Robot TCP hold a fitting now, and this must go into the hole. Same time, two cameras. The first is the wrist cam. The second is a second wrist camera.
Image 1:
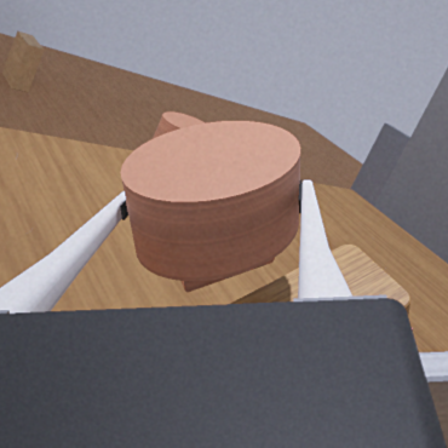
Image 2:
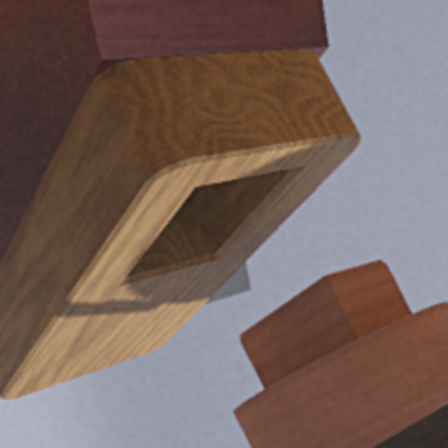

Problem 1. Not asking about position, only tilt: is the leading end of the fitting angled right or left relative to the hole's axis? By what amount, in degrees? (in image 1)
2° left

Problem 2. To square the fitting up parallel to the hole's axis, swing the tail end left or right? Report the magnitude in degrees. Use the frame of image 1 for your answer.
2° left

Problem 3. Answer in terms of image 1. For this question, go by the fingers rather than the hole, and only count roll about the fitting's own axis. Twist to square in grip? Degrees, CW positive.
+28°

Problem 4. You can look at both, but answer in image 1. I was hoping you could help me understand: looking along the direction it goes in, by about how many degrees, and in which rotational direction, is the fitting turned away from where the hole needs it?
7° clockwise

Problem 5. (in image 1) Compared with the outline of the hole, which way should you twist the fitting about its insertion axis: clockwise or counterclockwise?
Twist it counterclockwise.

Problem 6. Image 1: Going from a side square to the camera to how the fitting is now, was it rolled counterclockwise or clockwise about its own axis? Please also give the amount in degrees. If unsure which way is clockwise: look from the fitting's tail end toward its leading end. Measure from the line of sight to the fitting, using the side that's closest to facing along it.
17° counterclockwise

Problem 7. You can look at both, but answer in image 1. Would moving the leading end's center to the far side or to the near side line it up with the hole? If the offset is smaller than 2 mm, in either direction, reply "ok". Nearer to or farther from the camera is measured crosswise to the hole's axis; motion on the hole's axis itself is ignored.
Near side

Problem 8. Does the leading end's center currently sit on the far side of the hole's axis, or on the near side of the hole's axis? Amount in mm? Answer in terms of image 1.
31.3 mm to the far side

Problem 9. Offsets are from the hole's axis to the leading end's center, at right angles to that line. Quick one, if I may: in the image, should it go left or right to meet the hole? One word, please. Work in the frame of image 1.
left
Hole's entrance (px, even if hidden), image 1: [202, 371]
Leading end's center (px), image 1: [223, 262]
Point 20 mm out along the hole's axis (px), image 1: [193, 326]
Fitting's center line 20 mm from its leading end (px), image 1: [219, 215]
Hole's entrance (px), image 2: [209, 227]
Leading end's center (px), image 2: [309, 296]
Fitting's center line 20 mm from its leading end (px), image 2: [355, 385]
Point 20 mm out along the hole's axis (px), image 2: [269, 337]
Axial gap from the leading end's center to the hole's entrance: 11.0 mm
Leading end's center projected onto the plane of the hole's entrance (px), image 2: [283, 248]
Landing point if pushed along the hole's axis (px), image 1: [226, 285]
